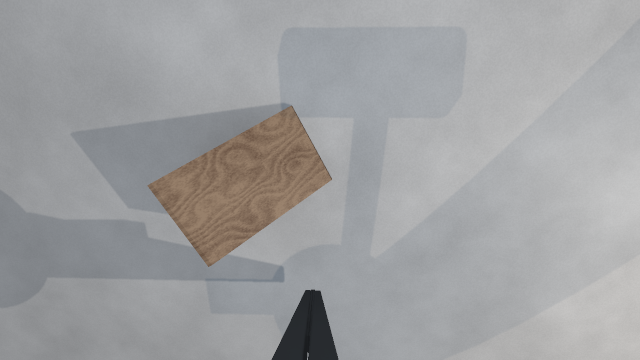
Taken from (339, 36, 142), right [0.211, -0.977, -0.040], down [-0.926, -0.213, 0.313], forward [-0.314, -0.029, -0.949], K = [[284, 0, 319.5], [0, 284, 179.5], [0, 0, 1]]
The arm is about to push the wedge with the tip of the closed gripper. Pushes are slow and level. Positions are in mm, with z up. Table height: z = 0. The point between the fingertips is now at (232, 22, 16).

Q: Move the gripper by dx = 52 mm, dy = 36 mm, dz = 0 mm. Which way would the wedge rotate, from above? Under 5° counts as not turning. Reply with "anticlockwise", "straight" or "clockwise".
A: anticlockwise
